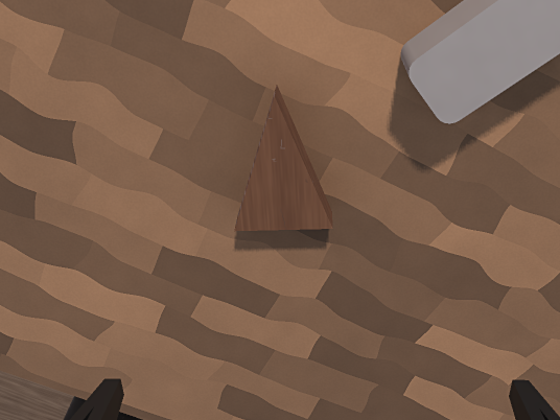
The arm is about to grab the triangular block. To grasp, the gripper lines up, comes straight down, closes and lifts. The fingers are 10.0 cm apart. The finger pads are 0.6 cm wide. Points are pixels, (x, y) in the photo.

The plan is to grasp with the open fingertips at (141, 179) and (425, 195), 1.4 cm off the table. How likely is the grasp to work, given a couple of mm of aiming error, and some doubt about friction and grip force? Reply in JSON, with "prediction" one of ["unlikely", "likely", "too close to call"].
{"prediction": "unlikely"}
